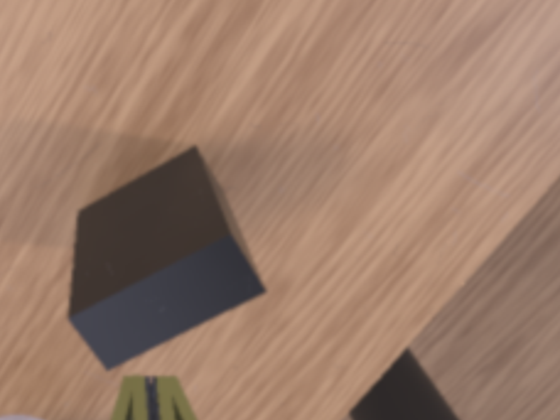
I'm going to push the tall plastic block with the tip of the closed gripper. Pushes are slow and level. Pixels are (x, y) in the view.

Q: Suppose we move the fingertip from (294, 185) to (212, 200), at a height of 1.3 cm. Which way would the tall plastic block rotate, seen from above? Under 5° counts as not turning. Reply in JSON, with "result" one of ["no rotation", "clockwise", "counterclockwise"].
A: {"result": "no rotation"}
